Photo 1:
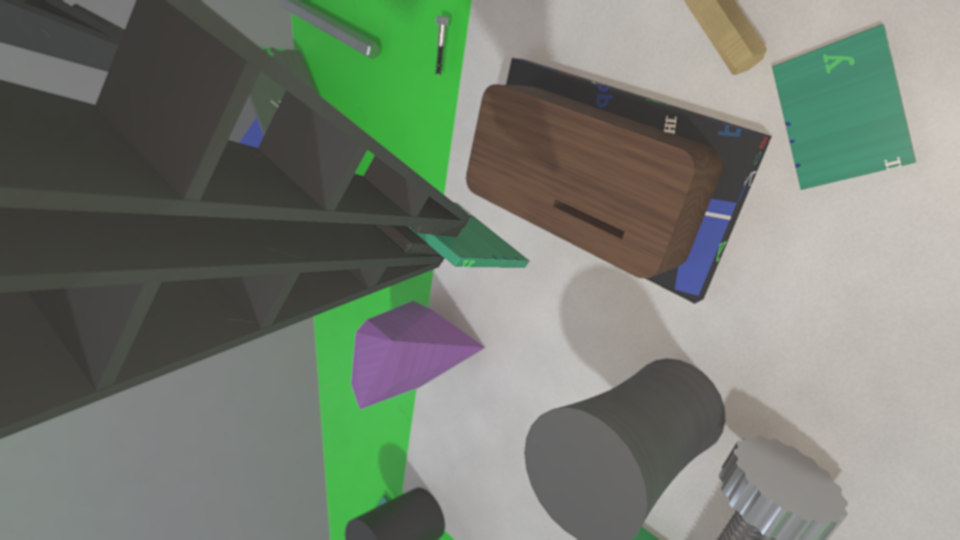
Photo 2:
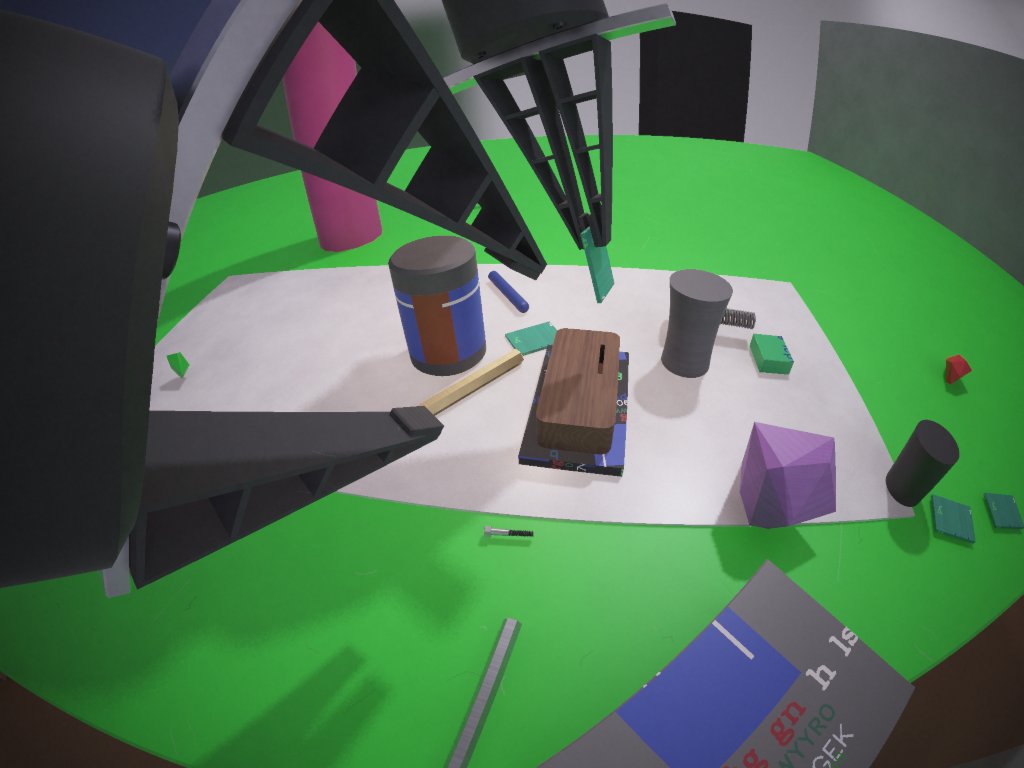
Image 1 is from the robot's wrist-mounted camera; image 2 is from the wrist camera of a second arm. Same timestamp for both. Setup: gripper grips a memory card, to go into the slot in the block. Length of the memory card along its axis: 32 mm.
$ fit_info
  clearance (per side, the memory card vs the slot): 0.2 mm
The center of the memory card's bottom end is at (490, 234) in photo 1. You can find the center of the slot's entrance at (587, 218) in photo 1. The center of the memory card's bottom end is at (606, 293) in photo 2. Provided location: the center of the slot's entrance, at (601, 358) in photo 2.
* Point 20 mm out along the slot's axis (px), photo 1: (544, 227)
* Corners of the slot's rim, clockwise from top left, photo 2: (600, 344), (605, 344), (602, 374), (597, 373)
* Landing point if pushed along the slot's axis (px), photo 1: (582, 216)
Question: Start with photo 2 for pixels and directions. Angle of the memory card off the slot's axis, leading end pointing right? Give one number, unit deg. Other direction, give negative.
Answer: +15
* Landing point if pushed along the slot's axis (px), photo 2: (601, 360)
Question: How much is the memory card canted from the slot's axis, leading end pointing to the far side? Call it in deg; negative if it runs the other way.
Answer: -10
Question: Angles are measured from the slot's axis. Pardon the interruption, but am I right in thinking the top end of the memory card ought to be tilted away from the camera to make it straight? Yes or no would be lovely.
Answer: No
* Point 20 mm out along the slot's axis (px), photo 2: (604, 326)
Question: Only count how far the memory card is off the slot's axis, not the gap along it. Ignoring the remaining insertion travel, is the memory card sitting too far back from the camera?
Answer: No.
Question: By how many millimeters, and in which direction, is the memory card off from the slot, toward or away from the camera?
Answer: 2 mm toward the camera
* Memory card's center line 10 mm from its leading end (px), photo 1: (470, 232)
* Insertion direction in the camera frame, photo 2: [0.06, 0.75, 0.65]
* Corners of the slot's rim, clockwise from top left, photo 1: (554, 198), (624, 231), (622, 239), (552, 206)
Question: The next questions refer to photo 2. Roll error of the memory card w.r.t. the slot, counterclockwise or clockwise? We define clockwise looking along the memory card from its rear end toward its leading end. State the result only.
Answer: Clockwise
